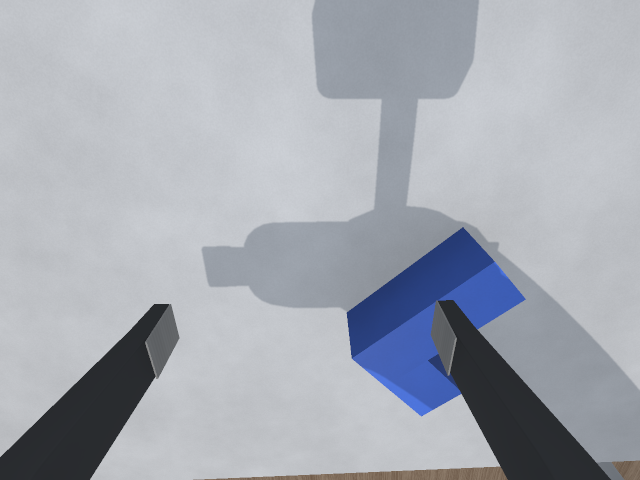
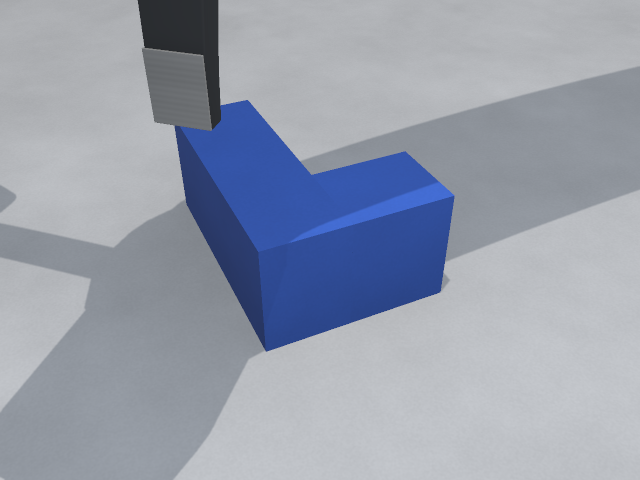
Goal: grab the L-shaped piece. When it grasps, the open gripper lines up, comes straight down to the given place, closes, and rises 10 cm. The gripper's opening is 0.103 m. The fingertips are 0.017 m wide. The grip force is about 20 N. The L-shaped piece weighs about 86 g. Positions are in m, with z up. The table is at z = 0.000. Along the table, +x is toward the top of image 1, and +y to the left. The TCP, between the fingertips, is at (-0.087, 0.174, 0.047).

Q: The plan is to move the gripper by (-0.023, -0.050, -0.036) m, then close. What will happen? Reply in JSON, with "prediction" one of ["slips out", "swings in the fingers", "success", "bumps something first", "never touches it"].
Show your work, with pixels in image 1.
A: Open fingertips: (304, 310) and (502, 308)
Their height above the table: 0.011 m
Way in: clear.
The fingers overlap it by 0.024 m from their tips.
Width at the pads: 0.054 m
Once gripped, the pads press on it about 5° from head-on.
Weight: about 86 g
Center of mass: (421, 323), 0.008 m horizontally from the middle of where it's gripped
The pads can hold that.
Answer: {"prediction": "success"}

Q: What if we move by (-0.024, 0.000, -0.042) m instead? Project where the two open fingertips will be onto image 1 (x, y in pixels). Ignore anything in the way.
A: (213, 305) and (403, 302)

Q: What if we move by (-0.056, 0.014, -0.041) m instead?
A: (195, 352) and (374, 350)

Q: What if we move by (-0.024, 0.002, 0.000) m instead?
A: (180, 366) and (419, 363)
